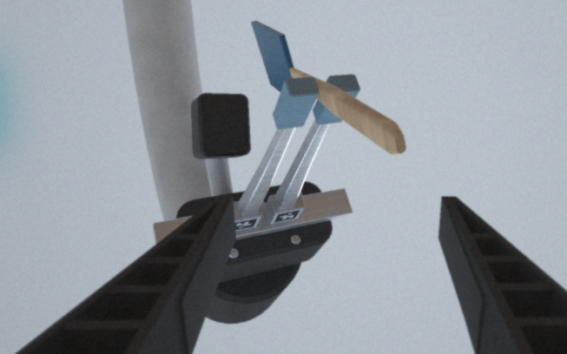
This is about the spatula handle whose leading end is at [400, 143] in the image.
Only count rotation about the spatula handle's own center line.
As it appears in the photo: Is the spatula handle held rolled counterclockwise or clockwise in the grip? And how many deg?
Counterclockwise, 16°

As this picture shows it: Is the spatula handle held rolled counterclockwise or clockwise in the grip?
Counterclockwise

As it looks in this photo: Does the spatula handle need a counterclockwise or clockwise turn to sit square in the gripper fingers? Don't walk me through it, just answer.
Clockwise

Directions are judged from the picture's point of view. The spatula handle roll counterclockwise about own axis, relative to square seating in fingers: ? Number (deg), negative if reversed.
16
